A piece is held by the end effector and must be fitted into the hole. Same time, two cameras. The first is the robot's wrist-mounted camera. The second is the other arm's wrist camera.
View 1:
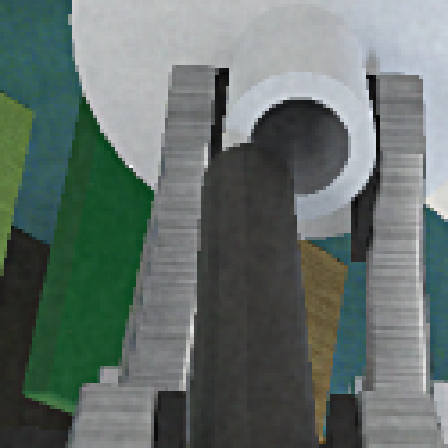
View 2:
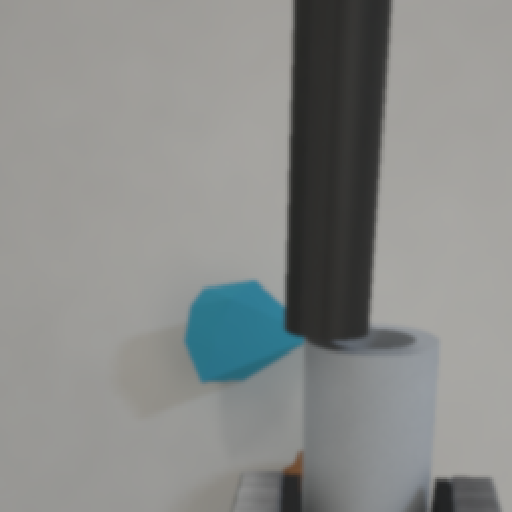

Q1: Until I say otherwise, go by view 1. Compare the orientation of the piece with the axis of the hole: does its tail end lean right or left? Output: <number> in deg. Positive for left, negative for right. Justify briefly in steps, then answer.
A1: Leading end at (247, 187)
50 mm back along its center line: (252, 401)
If it were straight, that would be at (234, 397)
The difference has a component of 17.1 px right
At about 11.89 px/mm, that's 17.1 / 11.89 = 1.4 mm
Its tail end leans asin(1.4 / 50) = 2° that way, so its leading end points left
Answer: -2
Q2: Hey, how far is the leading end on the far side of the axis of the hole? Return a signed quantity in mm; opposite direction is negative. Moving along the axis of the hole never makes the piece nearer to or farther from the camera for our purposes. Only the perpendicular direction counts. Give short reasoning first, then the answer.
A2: View 1: leading end at (247, 187), hole at (299, 147)
View 2: leading end at (326, 330), hole at (371, 338)
Let g be the gap along the axis, d the offset away from view 1's camera, and s the offset to the right in view 1
s ≈ -5.8 mm
In view 1 it looks 4.3 mm out along the axis: 0.33 g + 0.94 d + 0.05 s = 4.3
In view 2 it looks 0.7 mm out along the axis: 0.97 g - 0.23 d + 0.01 s = 0.7
Solving: g = 1.8 mm, d = 4.3 mm
Answer: 4.3
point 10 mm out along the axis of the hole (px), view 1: (300, 177)
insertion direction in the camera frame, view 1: [0.02, -0.46, 0.89]
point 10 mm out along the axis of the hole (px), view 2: (374, 259)
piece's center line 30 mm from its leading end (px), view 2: (340, 61)
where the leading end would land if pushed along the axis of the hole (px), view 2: (326, 345)
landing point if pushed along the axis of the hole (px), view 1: (247, 181)
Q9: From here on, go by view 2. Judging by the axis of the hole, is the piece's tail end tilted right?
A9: yes
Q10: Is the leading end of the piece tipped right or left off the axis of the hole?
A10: left
